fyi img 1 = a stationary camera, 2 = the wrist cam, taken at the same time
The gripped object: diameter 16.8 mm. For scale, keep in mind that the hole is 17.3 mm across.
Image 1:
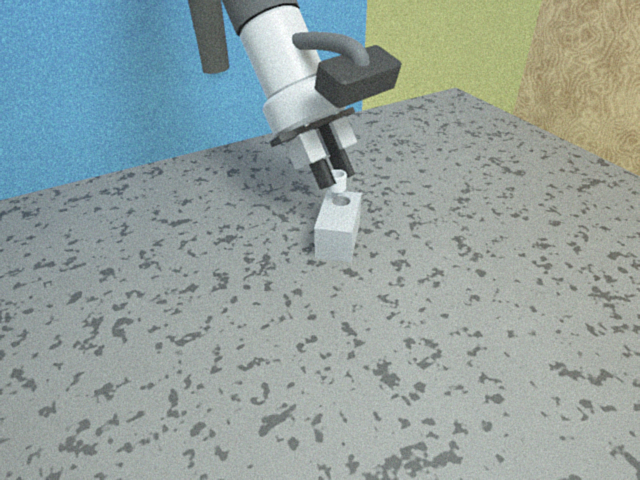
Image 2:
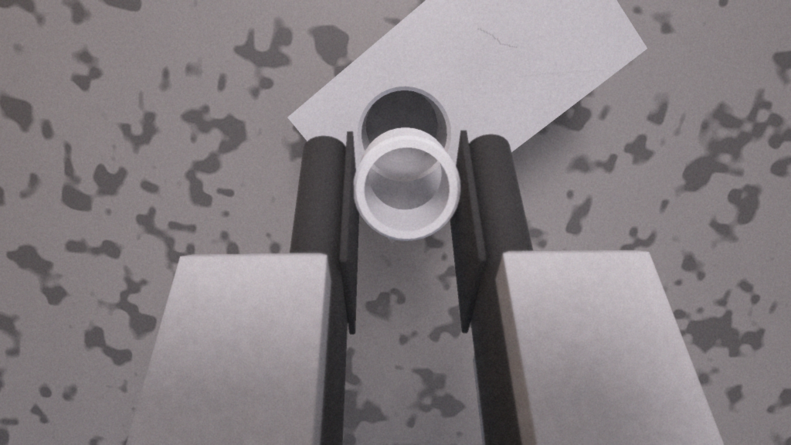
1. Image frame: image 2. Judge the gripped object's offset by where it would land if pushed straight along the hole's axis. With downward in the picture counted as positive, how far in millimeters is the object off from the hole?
+6 mm
